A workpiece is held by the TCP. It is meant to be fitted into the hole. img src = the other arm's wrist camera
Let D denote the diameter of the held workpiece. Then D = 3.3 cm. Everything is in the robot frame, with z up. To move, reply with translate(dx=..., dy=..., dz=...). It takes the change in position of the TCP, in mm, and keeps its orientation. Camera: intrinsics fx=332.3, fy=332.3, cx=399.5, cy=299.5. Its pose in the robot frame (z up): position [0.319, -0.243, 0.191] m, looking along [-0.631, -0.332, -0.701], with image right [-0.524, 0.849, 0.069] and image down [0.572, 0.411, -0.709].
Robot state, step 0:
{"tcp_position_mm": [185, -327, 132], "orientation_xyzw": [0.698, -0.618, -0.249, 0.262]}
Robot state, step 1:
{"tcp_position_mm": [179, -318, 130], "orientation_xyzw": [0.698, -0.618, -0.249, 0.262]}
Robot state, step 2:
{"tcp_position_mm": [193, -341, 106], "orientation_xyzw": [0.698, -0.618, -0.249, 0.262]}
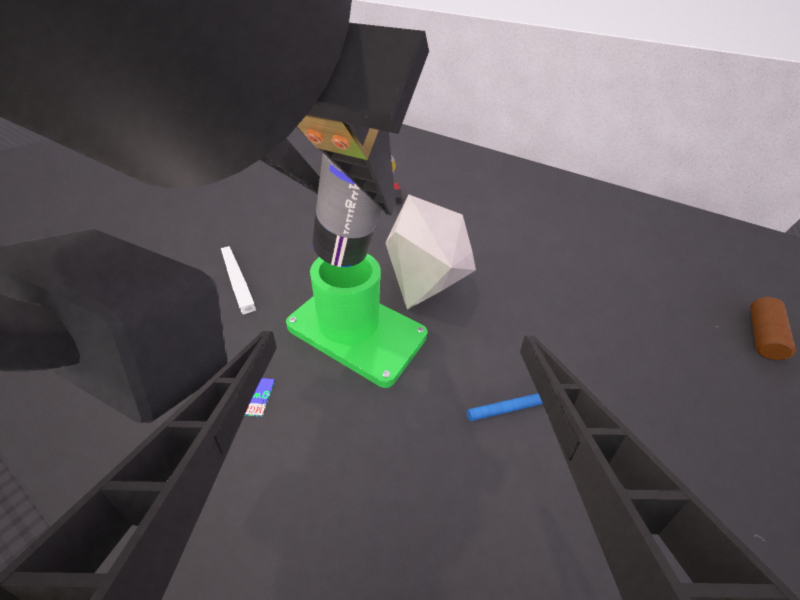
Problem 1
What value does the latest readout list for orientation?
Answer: [0.698, -0.618, -0.249, 0.262]
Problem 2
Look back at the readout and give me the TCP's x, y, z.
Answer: [193, -341, 106]
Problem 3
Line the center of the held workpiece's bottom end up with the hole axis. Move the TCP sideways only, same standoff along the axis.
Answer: translate(dx=0, dy=3, dz=0)
